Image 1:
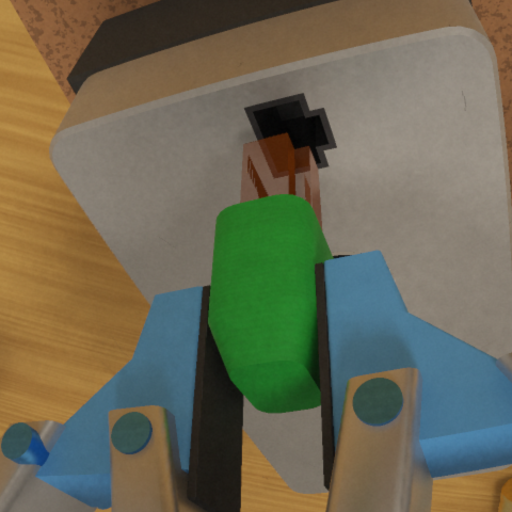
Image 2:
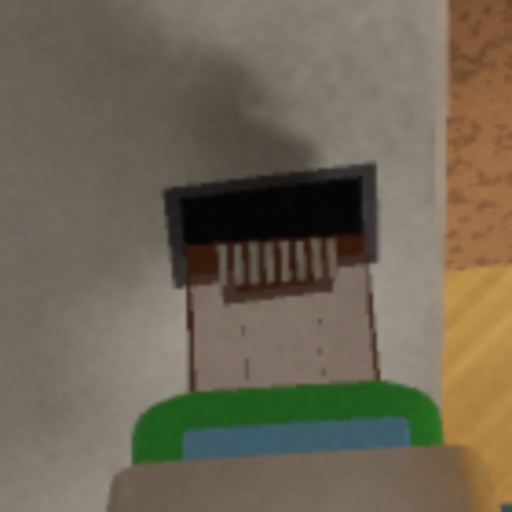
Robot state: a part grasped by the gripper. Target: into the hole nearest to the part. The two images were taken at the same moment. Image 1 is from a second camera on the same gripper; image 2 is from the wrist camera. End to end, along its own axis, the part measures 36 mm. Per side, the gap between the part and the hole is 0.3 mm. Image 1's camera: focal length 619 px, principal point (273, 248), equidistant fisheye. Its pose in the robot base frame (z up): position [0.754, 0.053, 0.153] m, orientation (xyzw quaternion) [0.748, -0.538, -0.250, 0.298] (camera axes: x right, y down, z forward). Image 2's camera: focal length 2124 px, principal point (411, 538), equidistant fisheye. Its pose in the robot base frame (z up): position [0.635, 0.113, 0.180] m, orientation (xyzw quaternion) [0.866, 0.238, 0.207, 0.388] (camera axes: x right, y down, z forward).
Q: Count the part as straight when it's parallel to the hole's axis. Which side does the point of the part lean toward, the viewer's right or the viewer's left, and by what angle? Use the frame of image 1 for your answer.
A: The viewer's left, 3°
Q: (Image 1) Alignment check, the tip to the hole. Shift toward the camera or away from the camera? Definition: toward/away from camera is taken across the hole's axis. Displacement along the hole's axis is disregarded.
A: Toward
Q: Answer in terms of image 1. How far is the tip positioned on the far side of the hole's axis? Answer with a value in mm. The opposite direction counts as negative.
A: +0.9
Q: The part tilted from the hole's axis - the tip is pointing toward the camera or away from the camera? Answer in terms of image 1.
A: Toward
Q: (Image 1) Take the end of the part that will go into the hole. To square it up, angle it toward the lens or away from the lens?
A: Away from the lens
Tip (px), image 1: (277, 165)
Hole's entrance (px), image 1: (287, 137)
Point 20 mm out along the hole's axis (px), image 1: (282, 226)
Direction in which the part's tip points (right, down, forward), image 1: [0.00, -0.77, 0.64]
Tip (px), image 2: (278, 273)
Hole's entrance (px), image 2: (273, 226)
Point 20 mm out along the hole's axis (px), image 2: (315, 445)
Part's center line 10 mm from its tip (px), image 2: (284, 387)
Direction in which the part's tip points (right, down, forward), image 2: [-0.08, -0.79, 0.60]
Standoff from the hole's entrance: 6.1 mm
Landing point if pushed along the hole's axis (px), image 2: (266, 211)
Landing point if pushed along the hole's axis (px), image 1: (279, 141)
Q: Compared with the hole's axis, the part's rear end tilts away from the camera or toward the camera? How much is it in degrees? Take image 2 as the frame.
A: 1° away
